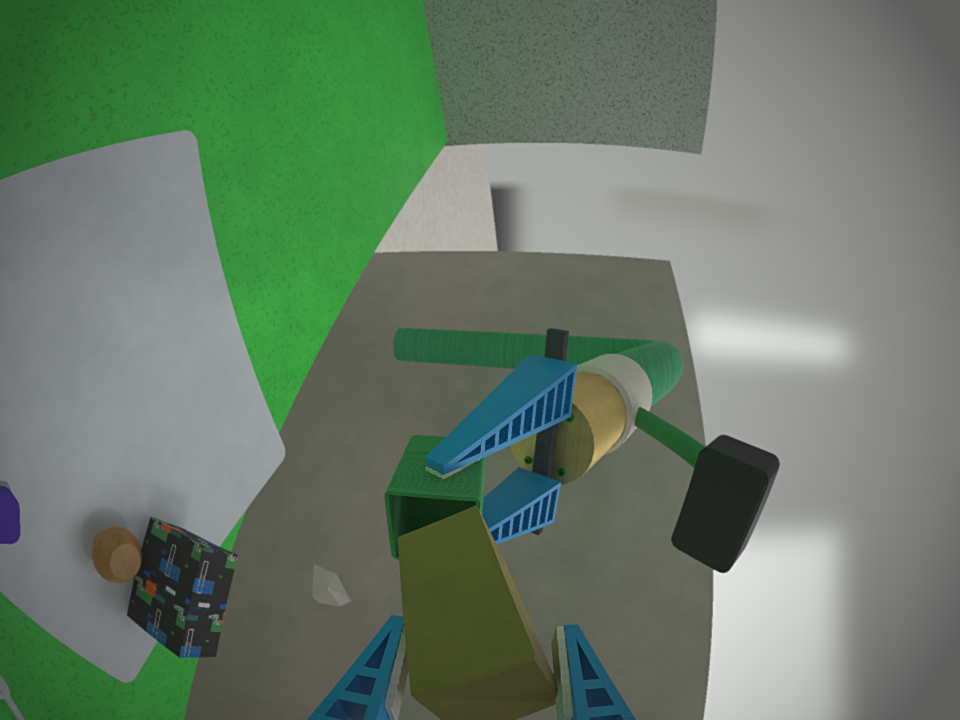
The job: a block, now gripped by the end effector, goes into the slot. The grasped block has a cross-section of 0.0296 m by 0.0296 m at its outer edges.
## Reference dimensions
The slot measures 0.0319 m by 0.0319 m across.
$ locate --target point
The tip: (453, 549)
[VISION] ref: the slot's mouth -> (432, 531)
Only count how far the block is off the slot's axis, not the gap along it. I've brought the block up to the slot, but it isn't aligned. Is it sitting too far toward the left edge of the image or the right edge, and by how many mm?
The right edge, 8.7 mm
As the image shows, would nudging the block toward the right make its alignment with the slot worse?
Yes
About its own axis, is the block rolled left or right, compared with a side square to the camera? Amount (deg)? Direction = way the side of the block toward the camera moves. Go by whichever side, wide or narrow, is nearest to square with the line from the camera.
Left, 13°
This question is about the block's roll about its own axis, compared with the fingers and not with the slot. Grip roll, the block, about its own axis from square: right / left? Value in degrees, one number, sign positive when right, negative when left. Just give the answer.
-23
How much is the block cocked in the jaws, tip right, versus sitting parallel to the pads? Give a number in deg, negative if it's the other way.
-15
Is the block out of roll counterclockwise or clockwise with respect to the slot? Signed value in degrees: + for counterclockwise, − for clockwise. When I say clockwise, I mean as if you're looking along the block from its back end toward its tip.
22
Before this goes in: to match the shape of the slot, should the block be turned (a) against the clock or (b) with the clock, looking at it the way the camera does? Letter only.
b
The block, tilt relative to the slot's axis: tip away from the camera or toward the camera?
Away
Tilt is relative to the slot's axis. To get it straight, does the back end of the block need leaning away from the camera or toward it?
Away from the camera
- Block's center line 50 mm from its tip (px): (482, 659)
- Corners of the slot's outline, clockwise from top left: (388, 494), (475, 501), (474, 563), (395, 556)
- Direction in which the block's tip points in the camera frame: [-0.20, -0.22, 0.96]
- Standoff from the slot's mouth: 8.4 mm
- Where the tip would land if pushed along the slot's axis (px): (455, 534)
